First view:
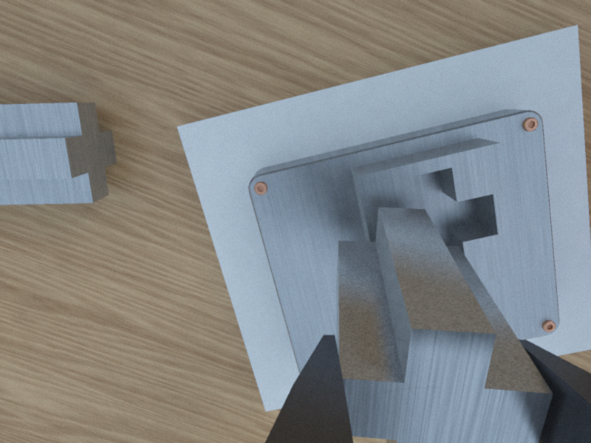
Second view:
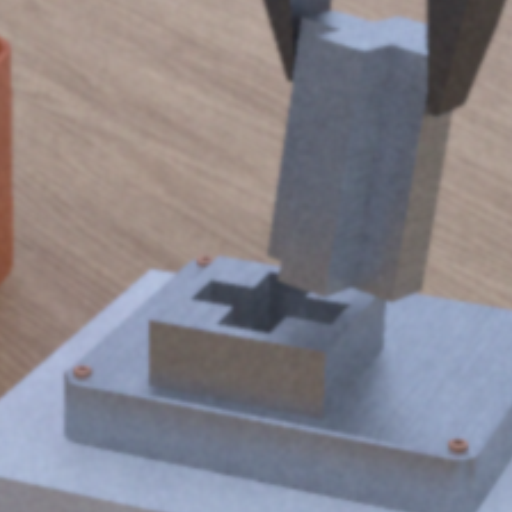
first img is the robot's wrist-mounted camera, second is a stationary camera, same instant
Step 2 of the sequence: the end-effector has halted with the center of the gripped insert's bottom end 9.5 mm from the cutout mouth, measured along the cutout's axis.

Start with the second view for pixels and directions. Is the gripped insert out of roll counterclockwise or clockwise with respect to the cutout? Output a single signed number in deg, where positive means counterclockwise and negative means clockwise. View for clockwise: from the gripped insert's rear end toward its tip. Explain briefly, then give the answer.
Across its tip, its midline runs from [282, 250] to [406, 296]
Matched to the cutout, that would run from [273, 255] to [415, 292]
So it's rolled about 15° clockwise
Final answer: -15
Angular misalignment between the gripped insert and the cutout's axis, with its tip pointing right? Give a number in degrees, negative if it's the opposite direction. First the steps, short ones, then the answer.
Tip at [343, 273]
50 mm back along its center line: [371, 99]
If it were straight, that would be at [350, 99]
The difference has a component of 21.0 px right
At about 3.78 px/mm, that's 21.0 / 3.78 = 5.6 mm
Its rear end leans asin(5.6 / 50) = 6° that way, so its tip points left
Final answer: -6
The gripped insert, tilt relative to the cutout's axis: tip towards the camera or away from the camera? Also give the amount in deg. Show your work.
Tip at [343, 273]
50 mm back along its center line: [371, 99]
If it were straight, that would be at [350, 99]
The difference has a component of 2.5 px away from the camera
At about 1.17 px/mm, that's 2.5 / 1.17 = 2.1 mm
Its rear end leans asin(2.1 / 50) = 2° that way, so its tip points towards the camera
Final answer: 2° towards
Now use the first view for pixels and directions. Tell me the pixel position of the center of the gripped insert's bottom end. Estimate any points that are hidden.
[395, 262]
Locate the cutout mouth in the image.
[438, 227]
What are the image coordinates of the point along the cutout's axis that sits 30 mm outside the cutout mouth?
[468, 255]
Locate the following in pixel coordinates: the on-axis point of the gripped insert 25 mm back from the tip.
[406, 301]
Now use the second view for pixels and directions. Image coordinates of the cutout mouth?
[269, 301]
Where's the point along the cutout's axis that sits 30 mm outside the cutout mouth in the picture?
[272, 200]
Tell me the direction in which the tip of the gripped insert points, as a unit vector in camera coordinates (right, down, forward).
[-0.11, 0.94, 0.32]
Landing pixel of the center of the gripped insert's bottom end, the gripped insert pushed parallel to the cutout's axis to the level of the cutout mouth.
[342, 305]
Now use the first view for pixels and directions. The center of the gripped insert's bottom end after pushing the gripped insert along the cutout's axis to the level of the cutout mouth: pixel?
[390, 253]
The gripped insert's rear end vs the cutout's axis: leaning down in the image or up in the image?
down
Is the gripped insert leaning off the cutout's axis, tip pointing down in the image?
no
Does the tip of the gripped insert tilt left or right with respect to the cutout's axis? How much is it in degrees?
4° right
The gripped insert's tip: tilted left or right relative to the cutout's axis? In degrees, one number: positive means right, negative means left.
+4
